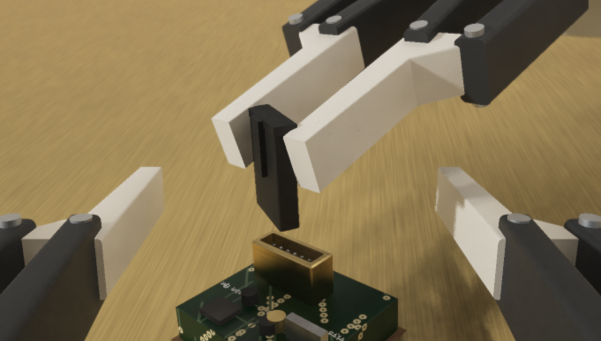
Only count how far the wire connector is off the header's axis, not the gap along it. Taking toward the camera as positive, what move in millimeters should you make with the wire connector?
-3.3 mm

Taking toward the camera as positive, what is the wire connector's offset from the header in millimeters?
3.3 mm

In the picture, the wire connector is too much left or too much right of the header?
Too much left

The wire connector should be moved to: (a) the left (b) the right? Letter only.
b

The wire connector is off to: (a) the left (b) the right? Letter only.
a

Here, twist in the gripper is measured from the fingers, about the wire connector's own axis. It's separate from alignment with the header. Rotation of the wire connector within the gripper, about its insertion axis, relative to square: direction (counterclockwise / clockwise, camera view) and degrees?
clockwise, 26°

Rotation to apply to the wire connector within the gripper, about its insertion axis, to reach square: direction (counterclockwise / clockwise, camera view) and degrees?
counterclockwise, 26°

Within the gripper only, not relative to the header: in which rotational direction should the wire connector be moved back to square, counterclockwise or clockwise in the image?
Counterclockwise

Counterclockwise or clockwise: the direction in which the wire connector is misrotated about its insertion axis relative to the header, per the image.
clockwise

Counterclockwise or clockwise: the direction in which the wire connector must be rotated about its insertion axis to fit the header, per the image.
counterclockwise
